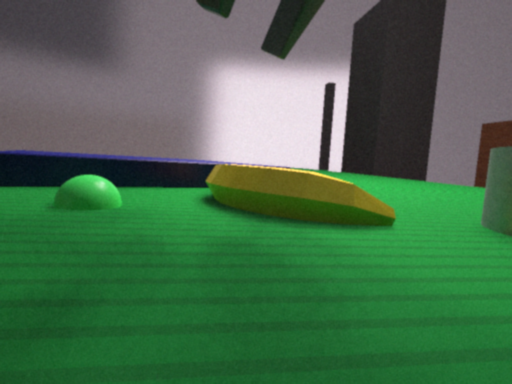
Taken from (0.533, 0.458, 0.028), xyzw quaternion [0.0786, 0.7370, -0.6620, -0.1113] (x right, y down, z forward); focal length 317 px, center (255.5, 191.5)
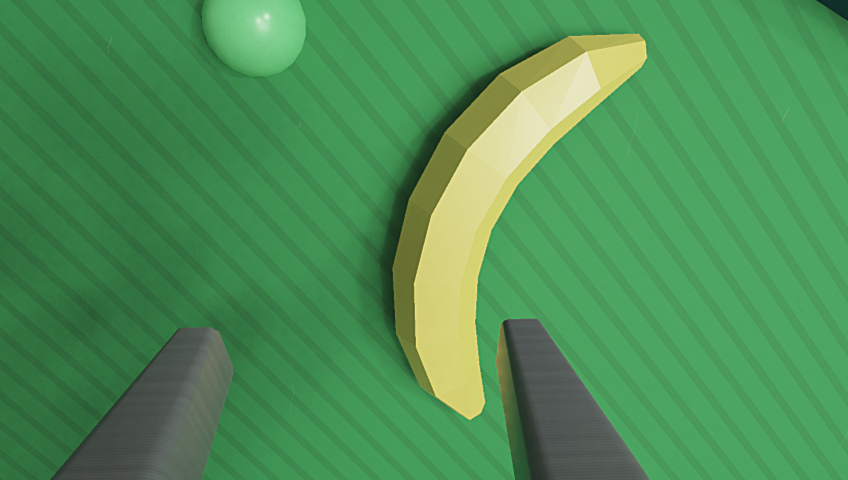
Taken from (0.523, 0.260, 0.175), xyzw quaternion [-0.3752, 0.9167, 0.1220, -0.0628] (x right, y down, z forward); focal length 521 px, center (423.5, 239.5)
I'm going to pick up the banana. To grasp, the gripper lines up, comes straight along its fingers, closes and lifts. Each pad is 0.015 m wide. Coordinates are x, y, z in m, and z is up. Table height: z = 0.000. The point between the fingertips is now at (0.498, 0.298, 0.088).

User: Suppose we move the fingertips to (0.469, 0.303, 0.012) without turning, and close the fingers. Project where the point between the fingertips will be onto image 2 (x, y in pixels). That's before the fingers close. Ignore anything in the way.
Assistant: (437, 305)

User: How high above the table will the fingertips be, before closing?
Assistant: 0.012 m

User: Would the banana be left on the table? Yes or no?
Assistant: No

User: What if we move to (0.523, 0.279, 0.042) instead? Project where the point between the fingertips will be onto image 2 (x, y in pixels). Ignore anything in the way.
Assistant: (359, 148)

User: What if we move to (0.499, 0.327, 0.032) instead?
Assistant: (313, 317)

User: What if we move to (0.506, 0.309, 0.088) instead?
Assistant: (295, 356)

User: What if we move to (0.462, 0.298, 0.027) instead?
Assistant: (466, 327)
